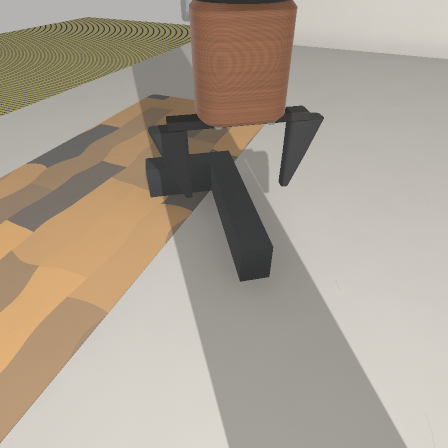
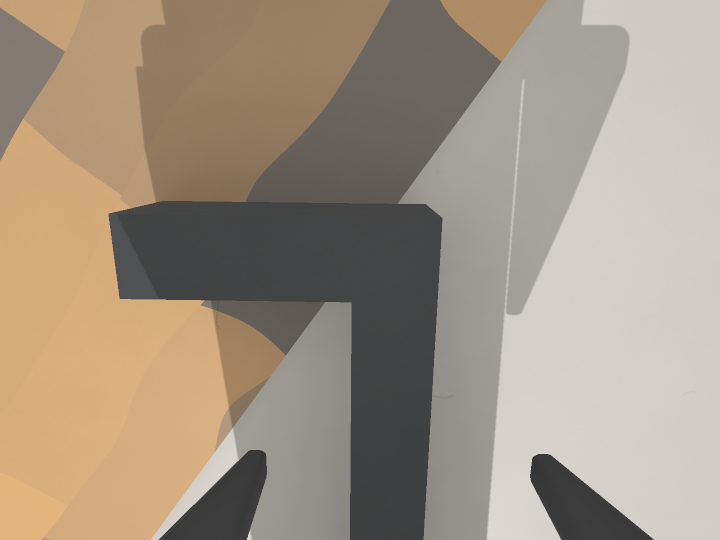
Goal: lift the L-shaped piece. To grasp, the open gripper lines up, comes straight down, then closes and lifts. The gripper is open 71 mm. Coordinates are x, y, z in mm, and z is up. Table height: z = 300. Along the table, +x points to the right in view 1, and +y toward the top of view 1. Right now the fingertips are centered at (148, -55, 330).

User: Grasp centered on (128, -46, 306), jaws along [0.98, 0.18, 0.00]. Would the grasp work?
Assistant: Yes.
